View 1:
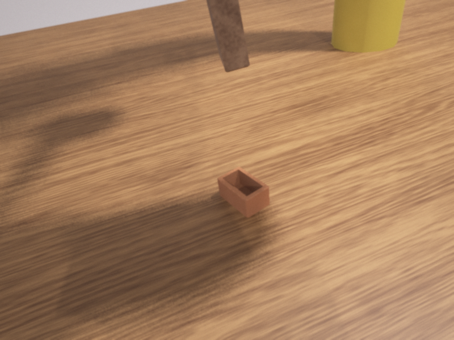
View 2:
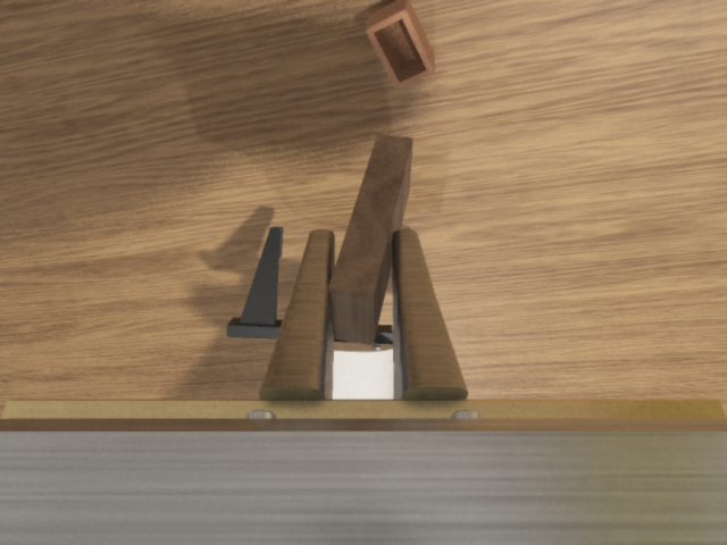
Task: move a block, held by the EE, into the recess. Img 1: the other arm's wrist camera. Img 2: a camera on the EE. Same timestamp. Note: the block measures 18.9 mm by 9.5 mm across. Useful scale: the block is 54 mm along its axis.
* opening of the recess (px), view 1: (242, 182)
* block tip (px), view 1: (233, 61)
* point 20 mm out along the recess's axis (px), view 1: (238, 150)
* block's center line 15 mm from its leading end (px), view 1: (225, 22)
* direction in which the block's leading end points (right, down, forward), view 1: [0.21, 0.73, 0.64]
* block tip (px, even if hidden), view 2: (394, 162)
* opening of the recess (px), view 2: (400, 52)
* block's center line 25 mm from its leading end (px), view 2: (377, 226)
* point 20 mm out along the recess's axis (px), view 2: (397, 80)
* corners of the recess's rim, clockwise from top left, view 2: (373, 32), (402, 18), (427, 70), (399, 82)
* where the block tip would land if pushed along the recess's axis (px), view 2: (405, 55)
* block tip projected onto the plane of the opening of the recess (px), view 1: (246, 183)
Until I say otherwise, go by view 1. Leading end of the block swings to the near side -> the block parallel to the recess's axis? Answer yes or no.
yes
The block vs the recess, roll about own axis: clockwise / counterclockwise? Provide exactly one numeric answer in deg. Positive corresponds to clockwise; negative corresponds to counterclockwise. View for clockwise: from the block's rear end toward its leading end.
29
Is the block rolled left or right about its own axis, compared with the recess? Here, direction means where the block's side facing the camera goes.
left
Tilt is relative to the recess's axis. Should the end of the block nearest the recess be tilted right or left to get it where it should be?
left
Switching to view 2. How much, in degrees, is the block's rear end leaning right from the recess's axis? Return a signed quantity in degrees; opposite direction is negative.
-6
